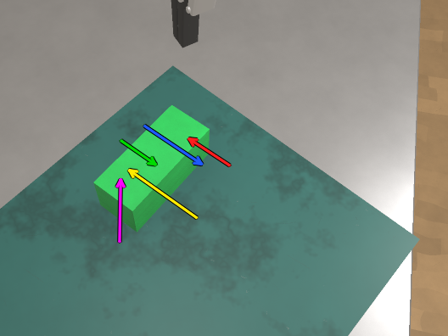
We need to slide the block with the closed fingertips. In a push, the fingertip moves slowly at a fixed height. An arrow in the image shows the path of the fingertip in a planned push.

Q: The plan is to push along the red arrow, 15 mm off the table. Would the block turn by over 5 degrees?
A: Yes.
